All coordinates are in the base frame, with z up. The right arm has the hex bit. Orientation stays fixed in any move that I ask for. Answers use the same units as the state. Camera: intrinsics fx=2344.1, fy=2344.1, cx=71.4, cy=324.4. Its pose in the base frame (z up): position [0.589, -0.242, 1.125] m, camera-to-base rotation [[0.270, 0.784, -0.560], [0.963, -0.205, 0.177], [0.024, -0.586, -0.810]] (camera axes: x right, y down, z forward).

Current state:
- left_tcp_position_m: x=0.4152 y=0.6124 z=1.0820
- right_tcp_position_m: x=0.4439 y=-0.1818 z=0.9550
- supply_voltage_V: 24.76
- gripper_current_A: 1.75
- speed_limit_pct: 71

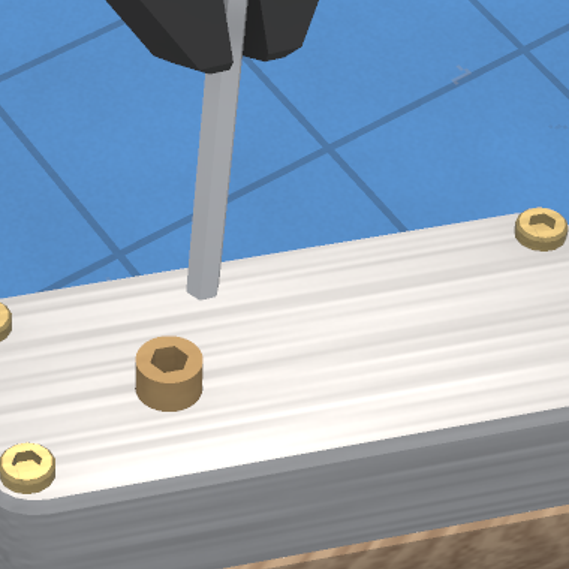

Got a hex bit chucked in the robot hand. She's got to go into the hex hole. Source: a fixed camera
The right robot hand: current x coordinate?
0.4439 m
